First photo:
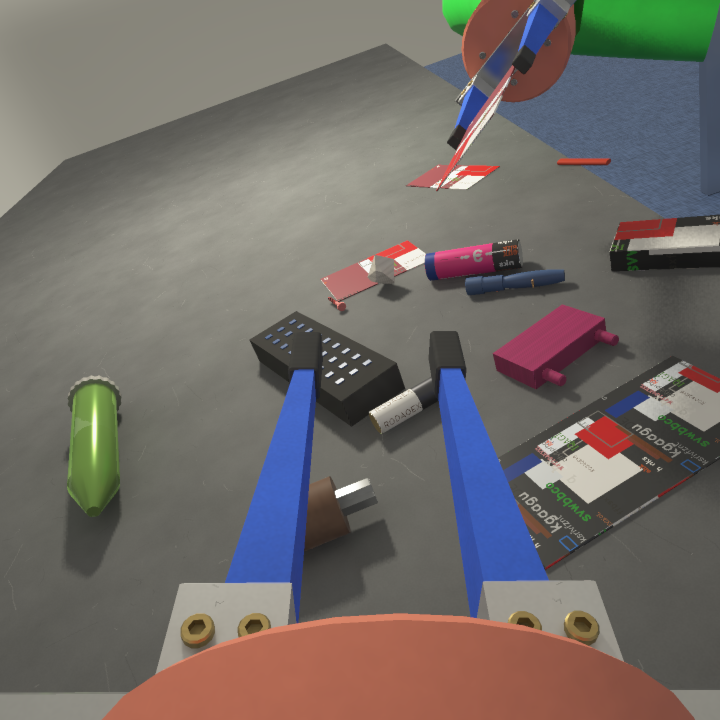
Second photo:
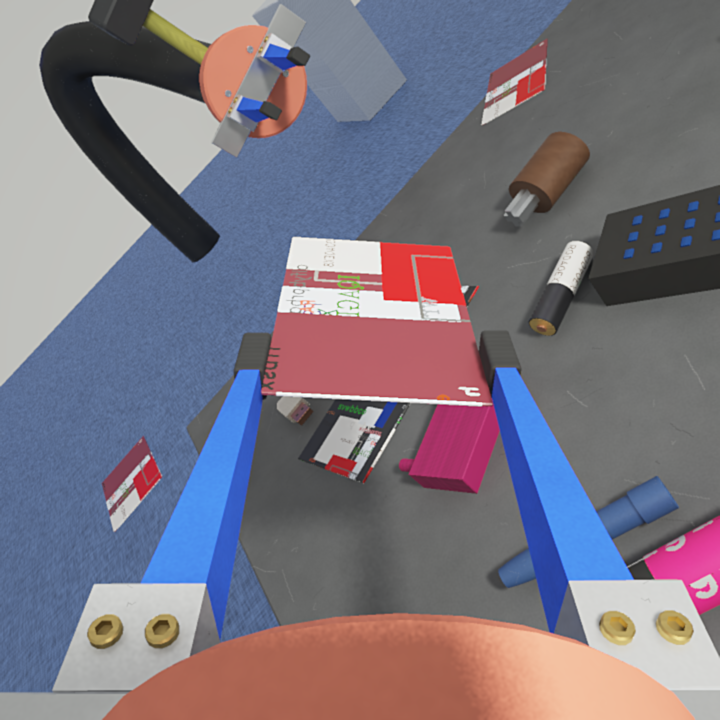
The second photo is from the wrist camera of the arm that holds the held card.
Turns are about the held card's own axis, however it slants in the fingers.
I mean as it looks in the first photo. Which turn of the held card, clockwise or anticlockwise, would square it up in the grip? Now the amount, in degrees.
clockwise, 4 degrees
